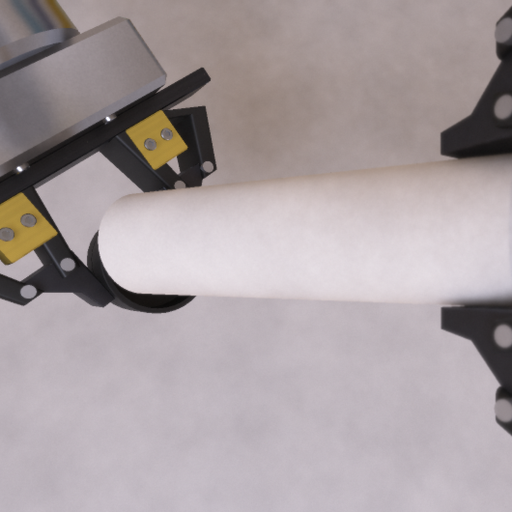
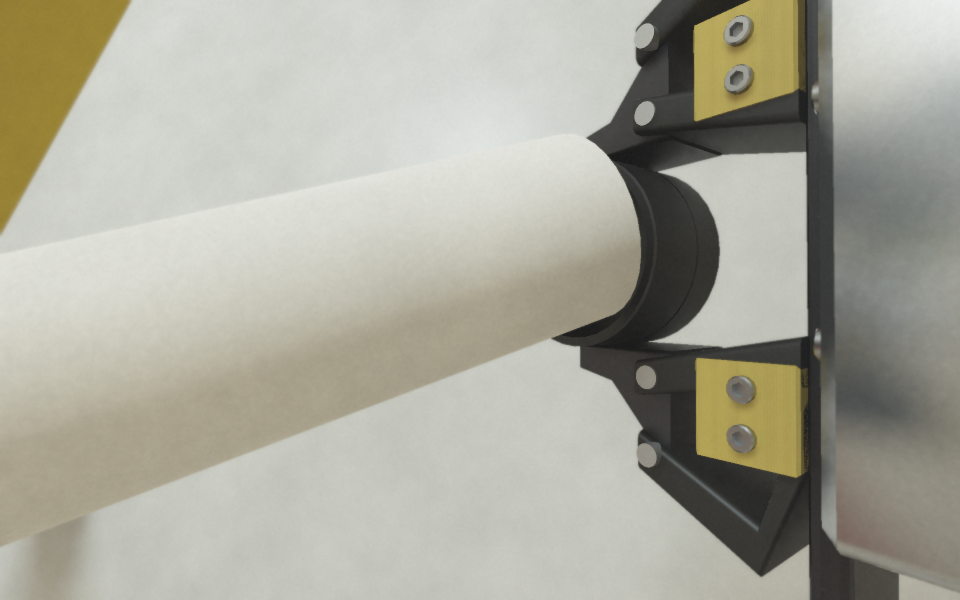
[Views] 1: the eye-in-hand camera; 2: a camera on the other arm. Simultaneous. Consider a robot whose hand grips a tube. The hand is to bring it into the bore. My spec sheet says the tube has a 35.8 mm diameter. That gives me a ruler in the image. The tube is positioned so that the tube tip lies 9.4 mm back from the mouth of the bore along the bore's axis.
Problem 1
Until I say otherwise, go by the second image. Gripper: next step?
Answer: Tilt the tube's back end 19° toward the top of the picture and 12° toward the viewer, pivoting on its tip. Shift the tube 4.7 mm toward the bottom of the picture and 8.6 mm away from the viewer. Then push it straight in.
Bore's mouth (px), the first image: (158, 260)
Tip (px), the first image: (143, 243)
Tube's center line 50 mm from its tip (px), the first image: (252, 240)
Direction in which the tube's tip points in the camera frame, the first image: [-0.87, -0.02, 0.49]
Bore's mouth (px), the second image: (573, 252)
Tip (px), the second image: (575, 229)
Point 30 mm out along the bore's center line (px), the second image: (461, 242)
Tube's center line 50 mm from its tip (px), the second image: (317, 305)
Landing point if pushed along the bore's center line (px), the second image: (607, 233)
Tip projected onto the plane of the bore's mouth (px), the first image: (136, 245)
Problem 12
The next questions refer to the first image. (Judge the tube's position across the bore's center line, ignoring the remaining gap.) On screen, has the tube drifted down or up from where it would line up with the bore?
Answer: Up
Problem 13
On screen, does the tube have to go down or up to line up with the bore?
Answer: Down
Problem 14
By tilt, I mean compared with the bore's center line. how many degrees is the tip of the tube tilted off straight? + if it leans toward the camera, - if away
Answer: +22°
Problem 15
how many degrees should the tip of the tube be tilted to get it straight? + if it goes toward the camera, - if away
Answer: -22°
